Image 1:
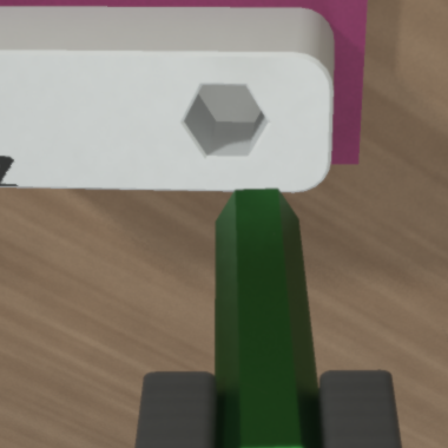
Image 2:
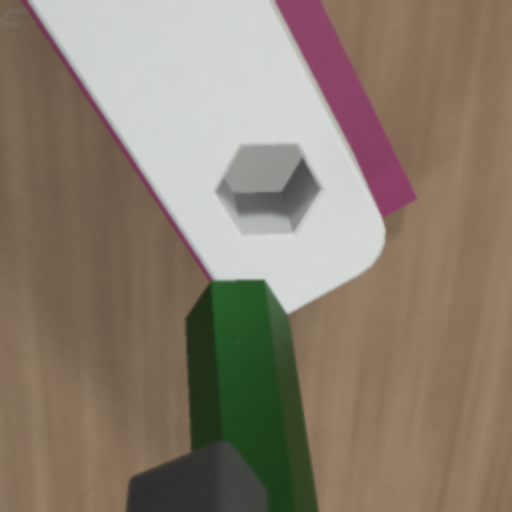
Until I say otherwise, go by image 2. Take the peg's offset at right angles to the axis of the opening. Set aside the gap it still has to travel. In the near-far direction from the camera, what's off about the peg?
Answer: It's too far from the camera.

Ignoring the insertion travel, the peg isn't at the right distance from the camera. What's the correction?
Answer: Bring it closer to the camera.

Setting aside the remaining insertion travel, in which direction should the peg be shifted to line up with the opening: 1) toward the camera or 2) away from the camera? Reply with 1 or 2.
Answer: 1

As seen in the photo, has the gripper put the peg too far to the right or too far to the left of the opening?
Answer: It has put it too far to the left.

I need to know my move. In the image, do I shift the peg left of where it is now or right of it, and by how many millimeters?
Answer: Right of it, 8.1 mm

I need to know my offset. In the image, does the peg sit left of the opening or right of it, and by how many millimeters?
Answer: Left of it, 8.1 mm

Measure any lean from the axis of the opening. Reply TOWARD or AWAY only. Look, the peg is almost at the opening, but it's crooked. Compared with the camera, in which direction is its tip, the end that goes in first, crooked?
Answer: TOWARD

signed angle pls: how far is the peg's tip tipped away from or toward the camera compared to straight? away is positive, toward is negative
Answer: -7°

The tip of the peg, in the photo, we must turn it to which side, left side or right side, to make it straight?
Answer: left
